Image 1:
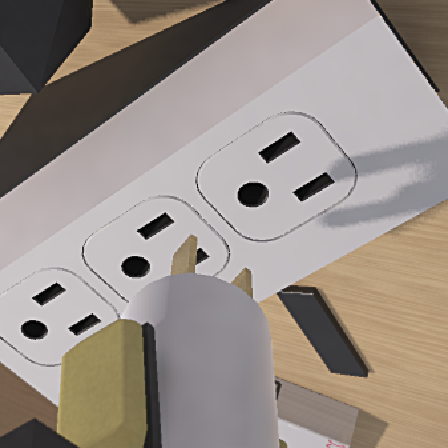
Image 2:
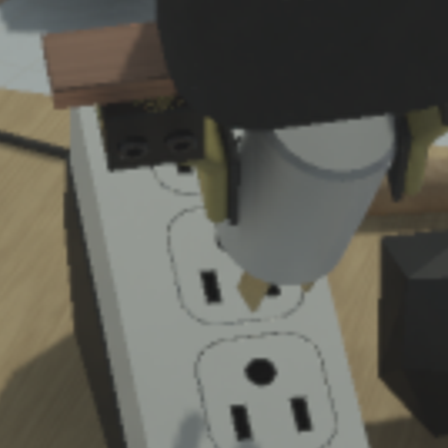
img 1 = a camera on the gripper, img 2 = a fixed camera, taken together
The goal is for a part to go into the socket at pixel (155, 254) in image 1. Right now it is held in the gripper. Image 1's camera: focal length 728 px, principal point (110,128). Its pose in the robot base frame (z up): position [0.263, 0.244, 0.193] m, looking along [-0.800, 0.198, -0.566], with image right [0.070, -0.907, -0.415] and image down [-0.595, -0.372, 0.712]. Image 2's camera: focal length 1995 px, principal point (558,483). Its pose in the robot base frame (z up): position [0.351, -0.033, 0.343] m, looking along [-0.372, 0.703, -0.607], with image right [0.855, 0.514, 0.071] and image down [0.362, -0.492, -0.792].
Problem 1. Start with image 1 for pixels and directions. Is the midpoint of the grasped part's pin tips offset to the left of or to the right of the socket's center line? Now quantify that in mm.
9 mm right
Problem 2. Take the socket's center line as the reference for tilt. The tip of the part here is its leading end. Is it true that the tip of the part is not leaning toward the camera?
Yes
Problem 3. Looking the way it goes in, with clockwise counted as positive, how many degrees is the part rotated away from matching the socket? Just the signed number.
-17.9
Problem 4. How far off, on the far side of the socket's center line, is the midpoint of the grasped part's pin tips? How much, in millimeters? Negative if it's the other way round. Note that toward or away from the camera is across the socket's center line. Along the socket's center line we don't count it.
-8
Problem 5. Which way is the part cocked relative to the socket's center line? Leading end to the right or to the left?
Right
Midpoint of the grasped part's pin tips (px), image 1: (197,279)
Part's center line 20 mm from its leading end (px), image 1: (192,347)
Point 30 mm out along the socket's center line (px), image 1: (156,358)
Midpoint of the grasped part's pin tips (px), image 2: (261,270)
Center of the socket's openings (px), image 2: (235,262)
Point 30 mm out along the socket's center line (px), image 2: (247,189)
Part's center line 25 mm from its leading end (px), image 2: (290,205)
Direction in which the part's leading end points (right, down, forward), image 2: [-0.35, 0.42, 0.84]
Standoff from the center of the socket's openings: 17 mm
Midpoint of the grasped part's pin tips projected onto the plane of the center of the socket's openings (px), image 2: (253,309)
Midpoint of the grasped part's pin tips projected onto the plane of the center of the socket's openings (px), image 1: (193,224)
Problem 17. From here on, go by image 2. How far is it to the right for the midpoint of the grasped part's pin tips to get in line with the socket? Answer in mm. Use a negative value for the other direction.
-5
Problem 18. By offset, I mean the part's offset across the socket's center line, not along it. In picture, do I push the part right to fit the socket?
No
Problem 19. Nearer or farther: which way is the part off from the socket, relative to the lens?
Nearer
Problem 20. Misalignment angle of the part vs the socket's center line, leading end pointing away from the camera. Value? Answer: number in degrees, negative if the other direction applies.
-3.1
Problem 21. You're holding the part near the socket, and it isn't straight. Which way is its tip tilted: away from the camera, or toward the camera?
toward
